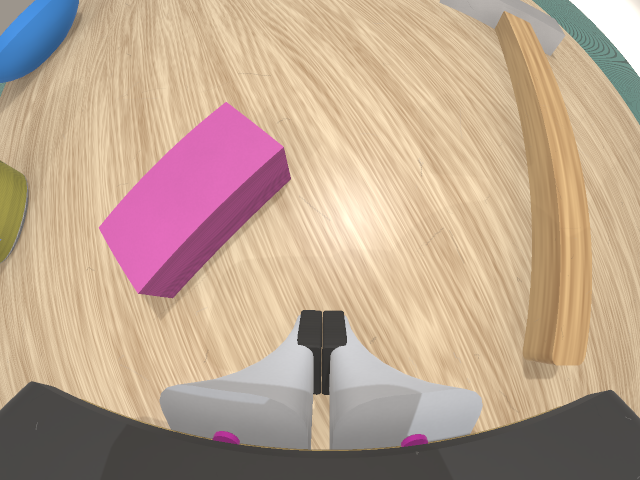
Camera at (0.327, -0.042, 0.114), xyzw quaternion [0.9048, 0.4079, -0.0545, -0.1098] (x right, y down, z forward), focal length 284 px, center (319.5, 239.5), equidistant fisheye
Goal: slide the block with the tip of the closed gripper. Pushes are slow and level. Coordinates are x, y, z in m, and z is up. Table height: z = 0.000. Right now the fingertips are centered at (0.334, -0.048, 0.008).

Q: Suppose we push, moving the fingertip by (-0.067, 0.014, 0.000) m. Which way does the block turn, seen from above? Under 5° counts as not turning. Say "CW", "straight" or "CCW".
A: CCW

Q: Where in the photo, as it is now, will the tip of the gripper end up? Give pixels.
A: (241, 185)

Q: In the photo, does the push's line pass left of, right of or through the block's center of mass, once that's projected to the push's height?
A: Right of it

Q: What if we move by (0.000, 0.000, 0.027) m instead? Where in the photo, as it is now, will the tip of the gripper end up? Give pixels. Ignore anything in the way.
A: (322, 342)

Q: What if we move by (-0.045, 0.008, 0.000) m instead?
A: (263, 232)
